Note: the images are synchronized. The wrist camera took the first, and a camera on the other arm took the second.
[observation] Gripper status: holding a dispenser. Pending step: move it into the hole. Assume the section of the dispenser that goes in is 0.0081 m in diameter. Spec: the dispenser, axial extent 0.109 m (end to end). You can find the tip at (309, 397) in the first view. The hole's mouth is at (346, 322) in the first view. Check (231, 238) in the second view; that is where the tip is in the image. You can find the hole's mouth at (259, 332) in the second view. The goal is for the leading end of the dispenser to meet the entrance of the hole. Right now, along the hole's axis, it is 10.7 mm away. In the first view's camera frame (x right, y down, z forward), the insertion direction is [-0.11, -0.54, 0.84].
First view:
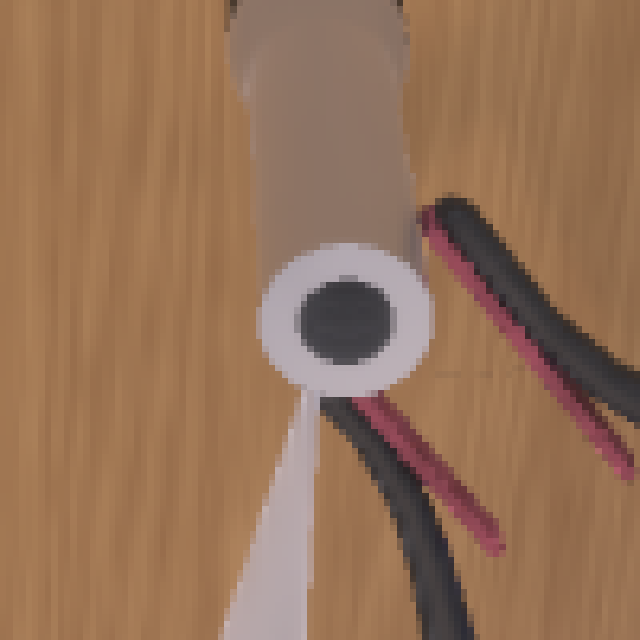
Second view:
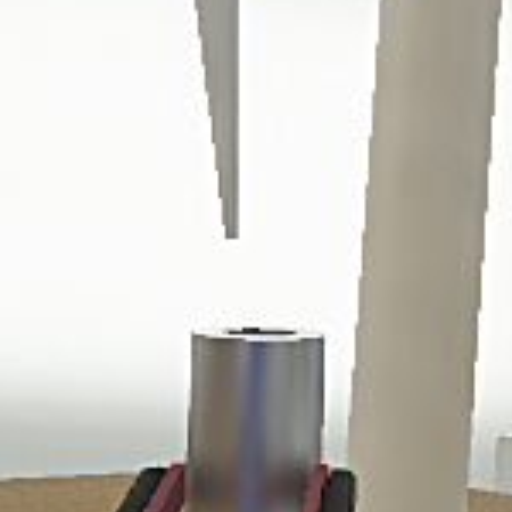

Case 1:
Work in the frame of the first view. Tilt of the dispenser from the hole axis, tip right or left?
right
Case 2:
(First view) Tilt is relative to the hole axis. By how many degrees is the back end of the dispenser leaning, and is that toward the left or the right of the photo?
8°, toward the left.
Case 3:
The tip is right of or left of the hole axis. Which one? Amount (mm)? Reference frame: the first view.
left, 3.8 mm
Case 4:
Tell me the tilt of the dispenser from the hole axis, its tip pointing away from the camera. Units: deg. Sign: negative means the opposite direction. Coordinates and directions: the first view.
1
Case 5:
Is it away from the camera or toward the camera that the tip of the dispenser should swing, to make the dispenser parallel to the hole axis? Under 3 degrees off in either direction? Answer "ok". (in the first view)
ok
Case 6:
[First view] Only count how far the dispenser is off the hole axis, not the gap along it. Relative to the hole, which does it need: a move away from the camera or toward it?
toward
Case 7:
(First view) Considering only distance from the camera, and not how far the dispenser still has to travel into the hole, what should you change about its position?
Move it closer to the camera
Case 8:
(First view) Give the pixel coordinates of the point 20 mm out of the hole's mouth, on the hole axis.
(358, 438)
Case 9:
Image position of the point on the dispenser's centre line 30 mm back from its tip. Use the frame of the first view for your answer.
(272, 594)
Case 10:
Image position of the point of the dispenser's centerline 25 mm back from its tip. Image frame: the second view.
(218, 27)
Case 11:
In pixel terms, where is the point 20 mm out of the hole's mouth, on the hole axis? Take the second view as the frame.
(266, 159)
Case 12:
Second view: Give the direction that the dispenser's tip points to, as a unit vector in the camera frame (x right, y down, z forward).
[0.08, 0.99, -0.09]
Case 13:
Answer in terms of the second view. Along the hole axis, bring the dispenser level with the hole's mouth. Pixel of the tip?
(227, 330)
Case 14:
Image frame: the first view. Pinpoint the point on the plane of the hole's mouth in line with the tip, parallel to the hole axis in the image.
(305, 337)
